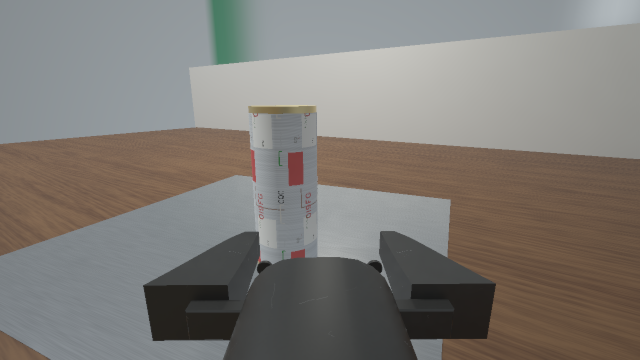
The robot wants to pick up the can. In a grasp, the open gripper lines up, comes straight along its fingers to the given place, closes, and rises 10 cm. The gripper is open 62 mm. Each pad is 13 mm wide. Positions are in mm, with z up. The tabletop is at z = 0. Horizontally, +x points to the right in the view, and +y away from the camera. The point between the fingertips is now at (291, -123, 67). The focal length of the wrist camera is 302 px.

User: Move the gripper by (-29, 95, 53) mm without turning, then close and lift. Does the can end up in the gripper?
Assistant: Yes.

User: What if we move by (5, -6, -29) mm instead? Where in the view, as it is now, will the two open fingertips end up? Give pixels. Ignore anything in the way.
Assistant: (270, 298) and (389, 298)

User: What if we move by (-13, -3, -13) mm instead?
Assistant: (235, 268) and (355, 268)

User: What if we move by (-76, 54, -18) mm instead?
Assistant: (168, 232) and (256, 231)
